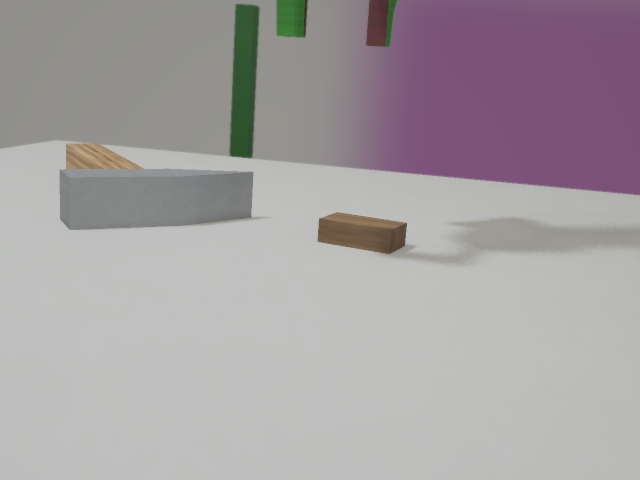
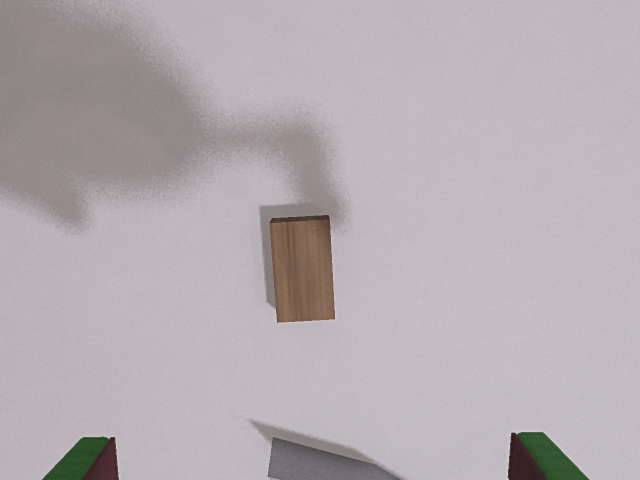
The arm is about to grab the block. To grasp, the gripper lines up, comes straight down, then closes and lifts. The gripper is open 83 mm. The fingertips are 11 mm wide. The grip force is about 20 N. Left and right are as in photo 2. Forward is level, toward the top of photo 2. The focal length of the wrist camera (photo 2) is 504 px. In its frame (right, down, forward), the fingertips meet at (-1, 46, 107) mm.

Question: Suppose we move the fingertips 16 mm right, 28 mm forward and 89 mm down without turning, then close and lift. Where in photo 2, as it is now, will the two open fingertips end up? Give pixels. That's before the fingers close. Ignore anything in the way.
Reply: (244, 245) and (465, 243)

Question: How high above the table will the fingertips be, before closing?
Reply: 8 mm

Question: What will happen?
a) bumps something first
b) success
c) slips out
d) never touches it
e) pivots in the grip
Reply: b

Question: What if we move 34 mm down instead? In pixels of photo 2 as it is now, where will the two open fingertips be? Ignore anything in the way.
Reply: (163, 384) and (462, 381)

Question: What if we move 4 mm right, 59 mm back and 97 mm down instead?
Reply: (223, 443) and (419, 441)
